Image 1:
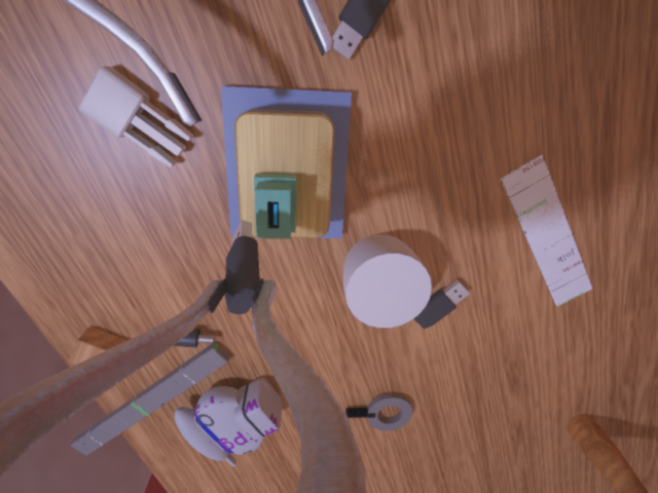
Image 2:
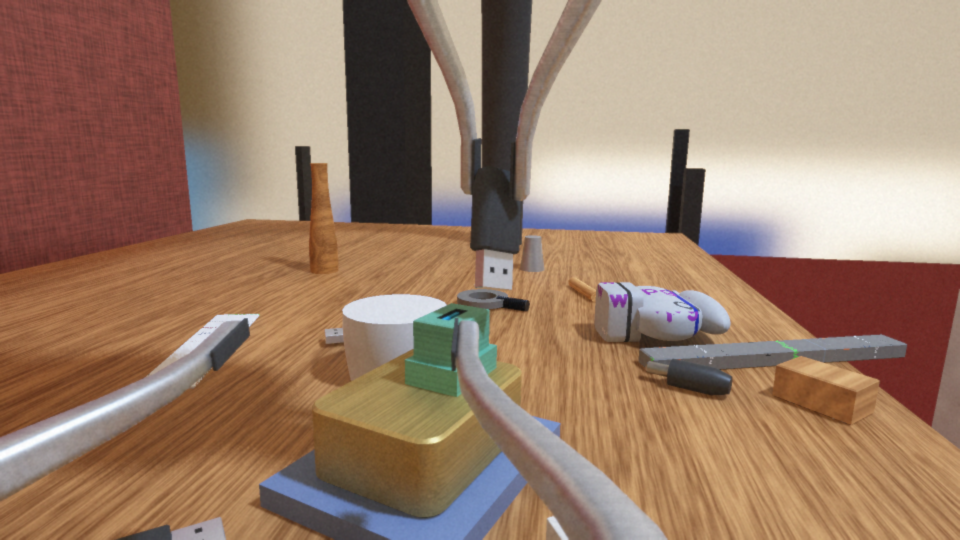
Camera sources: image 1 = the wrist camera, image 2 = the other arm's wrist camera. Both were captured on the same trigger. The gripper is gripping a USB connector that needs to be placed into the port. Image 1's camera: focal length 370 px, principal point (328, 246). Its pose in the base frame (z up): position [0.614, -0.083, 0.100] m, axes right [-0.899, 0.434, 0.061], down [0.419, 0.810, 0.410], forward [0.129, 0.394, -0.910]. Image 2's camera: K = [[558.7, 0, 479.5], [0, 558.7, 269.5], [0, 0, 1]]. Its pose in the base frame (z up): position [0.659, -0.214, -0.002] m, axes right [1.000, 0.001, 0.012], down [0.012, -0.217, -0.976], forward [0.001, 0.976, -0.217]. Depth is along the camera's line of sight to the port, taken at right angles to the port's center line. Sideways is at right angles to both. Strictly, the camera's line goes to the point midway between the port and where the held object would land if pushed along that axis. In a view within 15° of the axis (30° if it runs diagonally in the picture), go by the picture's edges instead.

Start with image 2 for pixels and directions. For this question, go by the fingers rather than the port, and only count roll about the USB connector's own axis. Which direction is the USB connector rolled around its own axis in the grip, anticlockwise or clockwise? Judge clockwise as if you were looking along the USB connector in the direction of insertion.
clockwise
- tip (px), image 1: (241, 231)
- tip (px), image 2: (493, 289)

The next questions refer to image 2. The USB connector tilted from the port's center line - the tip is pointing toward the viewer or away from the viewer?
toward

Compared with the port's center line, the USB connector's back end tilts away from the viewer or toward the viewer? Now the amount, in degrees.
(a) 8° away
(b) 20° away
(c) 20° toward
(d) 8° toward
b
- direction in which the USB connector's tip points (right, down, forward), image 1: [-0.18, -0.67, 0.72]

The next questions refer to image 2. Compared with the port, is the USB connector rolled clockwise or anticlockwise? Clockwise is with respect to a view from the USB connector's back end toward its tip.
clockwise

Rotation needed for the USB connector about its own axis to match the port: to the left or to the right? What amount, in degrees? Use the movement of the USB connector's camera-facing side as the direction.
right, 24°
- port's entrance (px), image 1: (273, 215)
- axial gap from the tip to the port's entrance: 9.1 mm

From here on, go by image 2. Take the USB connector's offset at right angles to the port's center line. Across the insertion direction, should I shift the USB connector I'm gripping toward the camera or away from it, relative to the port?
I should shift it away from the camera.

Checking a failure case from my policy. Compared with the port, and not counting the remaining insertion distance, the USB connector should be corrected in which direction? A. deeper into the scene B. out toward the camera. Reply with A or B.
A
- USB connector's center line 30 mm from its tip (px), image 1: (242, 284)
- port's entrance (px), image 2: (452, 314)
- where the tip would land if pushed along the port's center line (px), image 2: (493, 316)
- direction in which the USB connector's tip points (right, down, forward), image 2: [-0.04, 0.99, -0.12]
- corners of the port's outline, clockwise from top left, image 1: (267, 201), (278, 201), (279, 228), (267, 228)
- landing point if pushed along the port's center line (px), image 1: (244, 223)
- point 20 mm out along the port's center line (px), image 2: (452, 253)
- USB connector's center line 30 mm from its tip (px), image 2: (496, 196)

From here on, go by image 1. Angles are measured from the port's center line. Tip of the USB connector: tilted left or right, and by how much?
Left by 13°

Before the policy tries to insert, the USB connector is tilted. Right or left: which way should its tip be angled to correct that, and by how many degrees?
Right, 13 degrees

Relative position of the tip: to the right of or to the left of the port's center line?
left

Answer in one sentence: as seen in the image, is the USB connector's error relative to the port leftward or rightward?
Its error is leftward.
